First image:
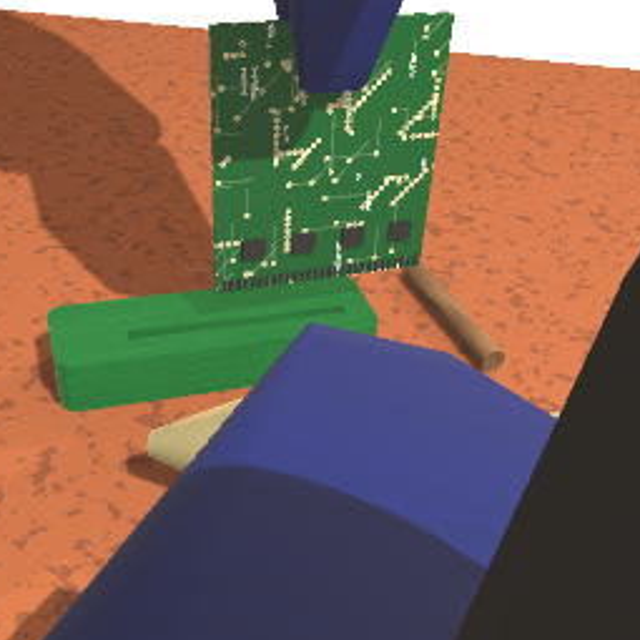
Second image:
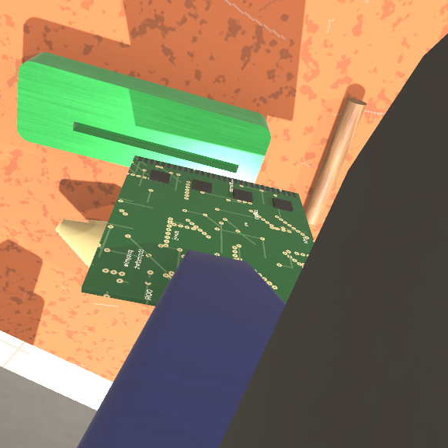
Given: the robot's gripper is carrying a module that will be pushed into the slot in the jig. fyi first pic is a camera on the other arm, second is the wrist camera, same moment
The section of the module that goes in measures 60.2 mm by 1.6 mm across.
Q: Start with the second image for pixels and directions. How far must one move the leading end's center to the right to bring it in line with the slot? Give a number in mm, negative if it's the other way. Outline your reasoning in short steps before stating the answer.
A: Leading end at [218, 176], slot at [157, 148]
Gap along the axis ≈ 11.1 mm
Pushed straight in, it lands at [217, 163]
Its miss has a component of 61.4 px to the right
Scale that way ≈ 2.67 px/mm
Offset = 61.4 / 2.67 = 23.0 mm
=> -23.0

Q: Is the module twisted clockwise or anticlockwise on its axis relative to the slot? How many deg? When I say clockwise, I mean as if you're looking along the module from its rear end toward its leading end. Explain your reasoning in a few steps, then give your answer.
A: Across its leading end, its midline runs from [137, 157] to [295, 194]
Matched to the slot, that would run from [137, 155] to [294, 196]
So it's rolled about 2° anticlockwise
=> 2 deg anticlockwise

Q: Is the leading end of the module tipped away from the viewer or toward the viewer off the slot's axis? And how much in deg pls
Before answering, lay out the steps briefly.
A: Leading end at [218, 176]
30 mm back along its center line: [218, 220]
If it were straight, that would be at [219, 221]
The difference has a component of 0.1 px toward the viewer
At about 2.85 px/mm, that's 0.1 / 2.85 = 0.0 mm
Its rear end leans asin(0.0 / 30) = 0° that way
=> 0 deg

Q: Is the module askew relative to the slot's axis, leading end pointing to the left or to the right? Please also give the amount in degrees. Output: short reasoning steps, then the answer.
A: Leading end at [218, 176]
30 mm back along its center line: [218, 220]
If it were straight, that would be at [219, 221]
The difference has a component of 0.9 px to the left
At about 3.33 px/mm, that's 0.9 / 3.33 = 0.3 mm
Its rear end leans asin(0.3 / 30) = 1° that way, so its leading end points to the right
=> 1 deg right

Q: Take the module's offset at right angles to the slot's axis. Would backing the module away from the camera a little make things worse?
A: Yes

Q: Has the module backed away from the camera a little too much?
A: Yes
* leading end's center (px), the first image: [320, 278]
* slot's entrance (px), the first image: [239, 321]
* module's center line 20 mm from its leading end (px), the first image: [324, 213]
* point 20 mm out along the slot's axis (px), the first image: [239, 259]
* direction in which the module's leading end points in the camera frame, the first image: [-0.06, 0.77, 0.64]
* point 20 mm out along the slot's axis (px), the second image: [151, 171]
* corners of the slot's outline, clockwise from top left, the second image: [73, 121], [239, 165], [236, 173], [72, 130]
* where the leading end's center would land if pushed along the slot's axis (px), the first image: [317, 311]

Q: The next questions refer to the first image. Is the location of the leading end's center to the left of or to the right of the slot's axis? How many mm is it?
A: 22.1 mm right

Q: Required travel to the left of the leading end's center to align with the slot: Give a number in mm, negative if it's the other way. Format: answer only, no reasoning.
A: 22.1
